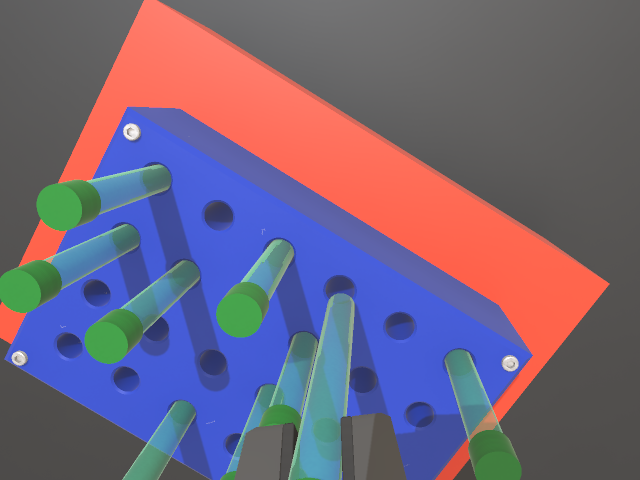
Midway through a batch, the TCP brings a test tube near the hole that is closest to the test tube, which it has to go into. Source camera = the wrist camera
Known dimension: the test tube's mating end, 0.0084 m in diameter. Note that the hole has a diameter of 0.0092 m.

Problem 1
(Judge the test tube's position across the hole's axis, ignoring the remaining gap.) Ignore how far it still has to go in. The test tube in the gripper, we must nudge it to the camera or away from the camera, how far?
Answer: To the camera, 2.9 mm.

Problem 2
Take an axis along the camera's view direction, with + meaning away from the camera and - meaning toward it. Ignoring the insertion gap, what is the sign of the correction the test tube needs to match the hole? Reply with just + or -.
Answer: -

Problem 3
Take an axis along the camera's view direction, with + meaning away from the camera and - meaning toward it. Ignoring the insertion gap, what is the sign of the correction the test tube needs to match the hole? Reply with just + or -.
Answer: -

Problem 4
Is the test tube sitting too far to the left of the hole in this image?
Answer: No

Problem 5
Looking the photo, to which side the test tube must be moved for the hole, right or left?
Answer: Left

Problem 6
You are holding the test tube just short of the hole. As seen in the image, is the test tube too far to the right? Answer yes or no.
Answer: Yes
